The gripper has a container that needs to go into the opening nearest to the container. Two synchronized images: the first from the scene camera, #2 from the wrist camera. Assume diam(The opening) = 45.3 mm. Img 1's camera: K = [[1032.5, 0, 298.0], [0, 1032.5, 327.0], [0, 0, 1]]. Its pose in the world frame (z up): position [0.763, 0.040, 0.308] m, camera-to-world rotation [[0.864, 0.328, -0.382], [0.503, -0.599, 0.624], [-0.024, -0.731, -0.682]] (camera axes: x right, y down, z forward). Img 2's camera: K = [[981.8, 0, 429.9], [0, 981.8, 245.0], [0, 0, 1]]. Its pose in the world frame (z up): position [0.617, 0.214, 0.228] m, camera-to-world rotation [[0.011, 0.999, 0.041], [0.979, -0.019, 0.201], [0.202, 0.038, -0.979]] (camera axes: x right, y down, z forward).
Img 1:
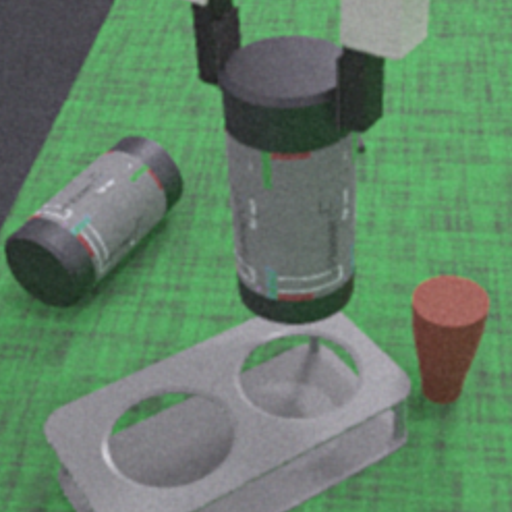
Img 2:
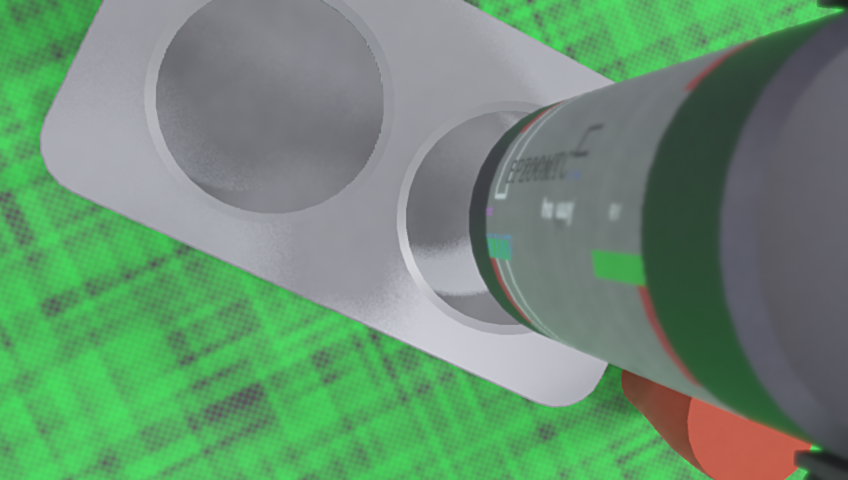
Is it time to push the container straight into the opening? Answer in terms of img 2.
Yes. It's lined up and straight, so guide it straight in.
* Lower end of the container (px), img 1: (296, 289)
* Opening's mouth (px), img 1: (298, 373)
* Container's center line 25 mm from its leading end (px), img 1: (294, 233)
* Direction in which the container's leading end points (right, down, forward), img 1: [0.02, 0.73, 0.68]
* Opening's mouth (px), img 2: (512, 218)
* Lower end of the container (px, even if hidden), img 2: (583, 221)
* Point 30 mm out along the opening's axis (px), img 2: (559, 220)
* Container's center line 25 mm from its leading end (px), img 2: (645, 223)
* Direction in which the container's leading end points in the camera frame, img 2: [-0.20, -0.04, 0.98]
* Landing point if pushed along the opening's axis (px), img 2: (513, 218)
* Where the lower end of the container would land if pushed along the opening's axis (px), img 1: (299, 372)
